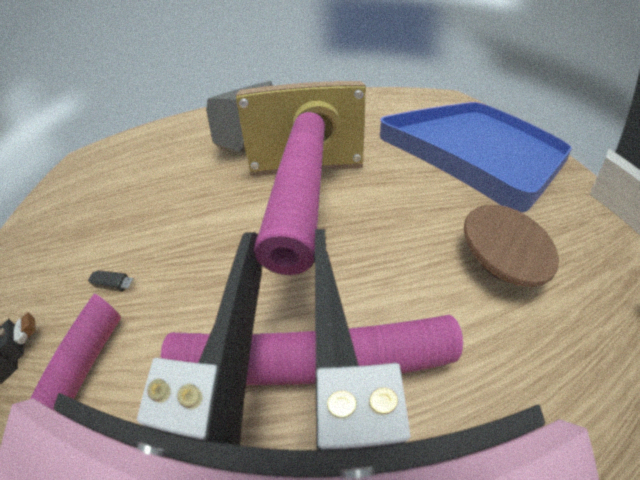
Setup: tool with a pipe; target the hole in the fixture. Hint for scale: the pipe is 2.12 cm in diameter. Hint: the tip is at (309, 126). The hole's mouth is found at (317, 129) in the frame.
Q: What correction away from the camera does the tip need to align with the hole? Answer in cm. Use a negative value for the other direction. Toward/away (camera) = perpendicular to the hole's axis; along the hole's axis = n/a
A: +0.37
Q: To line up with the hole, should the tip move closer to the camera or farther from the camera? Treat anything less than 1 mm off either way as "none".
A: farther
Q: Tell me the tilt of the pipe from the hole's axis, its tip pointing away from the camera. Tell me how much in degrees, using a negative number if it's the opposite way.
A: -1
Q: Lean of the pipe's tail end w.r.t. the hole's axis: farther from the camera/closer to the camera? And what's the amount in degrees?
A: 1° farther
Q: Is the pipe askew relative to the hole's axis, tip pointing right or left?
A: right
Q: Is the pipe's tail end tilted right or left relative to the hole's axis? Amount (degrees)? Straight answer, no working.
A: 6° left
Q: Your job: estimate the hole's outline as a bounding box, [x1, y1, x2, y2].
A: [302, 114, 333, 143]
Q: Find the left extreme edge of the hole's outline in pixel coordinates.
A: (302, 131)
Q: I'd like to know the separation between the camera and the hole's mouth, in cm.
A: 19.6 cm
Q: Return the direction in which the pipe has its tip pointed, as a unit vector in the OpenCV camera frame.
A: [0.04, -0.70, 0.71]
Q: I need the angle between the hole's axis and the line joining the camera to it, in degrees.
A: 20
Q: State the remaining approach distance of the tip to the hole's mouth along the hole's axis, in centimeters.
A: 0.18 cm
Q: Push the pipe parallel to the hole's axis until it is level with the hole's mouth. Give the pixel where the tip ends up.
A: (309, 125)
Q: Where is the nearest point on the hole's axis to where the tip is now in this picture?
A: (317, 130)
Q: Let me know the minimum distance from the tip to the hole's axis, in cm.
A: 0.67
